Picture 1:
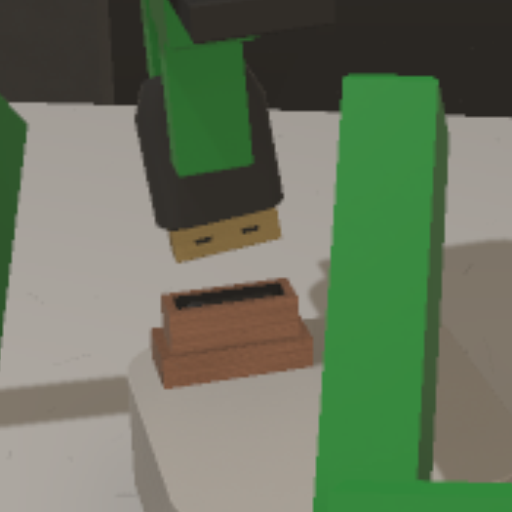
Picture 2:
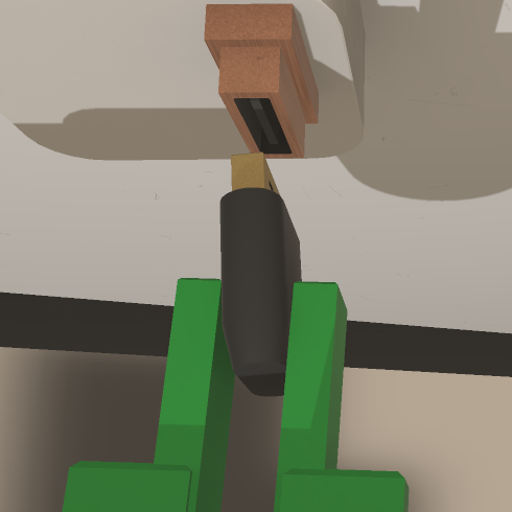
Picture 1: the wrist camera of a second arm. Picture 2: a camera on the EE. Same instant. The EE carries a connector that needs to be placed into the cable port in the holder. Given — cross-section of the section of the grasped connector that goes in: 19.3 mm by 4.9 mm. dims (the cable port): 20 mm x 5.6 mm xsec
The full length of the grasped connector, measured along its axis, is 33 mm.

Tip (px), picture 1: [227, 247]
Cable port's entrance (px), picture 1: [229, 295]
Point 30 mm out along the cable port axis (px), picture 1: [222, 143]
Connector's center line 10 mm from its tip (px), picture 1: [217, 195]
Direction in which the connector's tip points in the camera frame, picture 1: [0.12, 0.94, 0.31]
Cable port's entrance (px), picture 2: [264, 128]
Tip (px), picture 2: [260, 184]
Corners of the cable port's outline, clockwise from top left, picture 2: [232, 98], [269, 98], [292, 153], [261, 154]
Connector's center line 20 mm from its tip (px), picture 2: [265, 299]
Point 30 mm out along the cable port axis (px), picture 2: [257, 305]
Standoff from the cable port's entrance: 10 mm
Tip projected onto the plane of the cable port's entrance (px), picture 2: [263, 128]
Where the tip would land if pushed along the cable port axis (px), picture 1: [229, 296]
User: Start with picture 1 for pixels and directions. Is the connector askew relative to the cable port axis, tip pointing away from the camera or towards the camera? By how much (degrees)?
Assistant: 4° towards
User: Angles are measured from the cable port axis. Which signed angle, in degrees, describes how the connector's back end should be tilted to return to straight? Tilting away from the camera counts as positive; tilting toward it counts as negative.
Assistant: -4°
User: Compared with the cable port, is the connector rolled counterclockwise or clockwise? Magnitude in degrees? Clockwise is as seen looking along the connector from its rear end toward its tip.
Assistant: 0°
